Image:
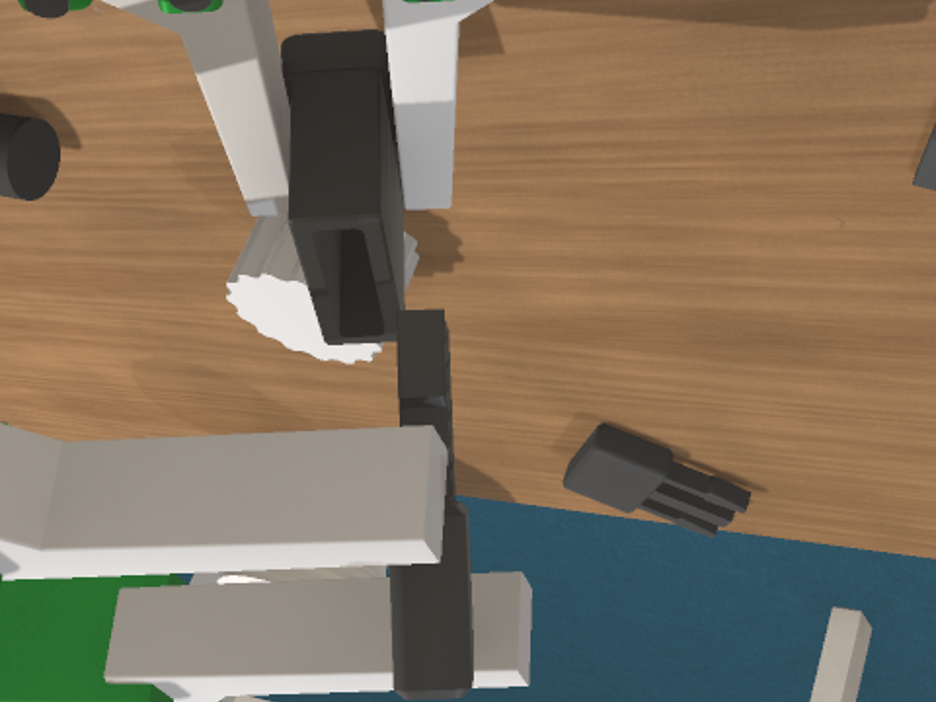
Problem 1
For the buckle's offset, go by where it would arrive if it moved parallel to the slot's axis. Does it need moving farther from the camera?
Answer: Yes.
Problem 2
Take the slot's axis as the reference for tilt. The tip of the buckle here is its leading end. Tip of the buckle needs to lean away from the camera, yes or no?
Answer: Yes
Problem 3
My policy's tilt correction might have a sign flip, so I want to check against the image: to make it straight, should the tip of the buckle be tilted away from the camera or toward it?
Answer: The tip should be tilted away from the camera.
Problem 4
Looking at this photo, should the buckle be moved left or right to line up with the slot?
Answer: It should be moved left.
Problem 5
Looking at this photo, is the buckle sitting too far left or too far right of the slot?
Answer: It's sitting too far right.
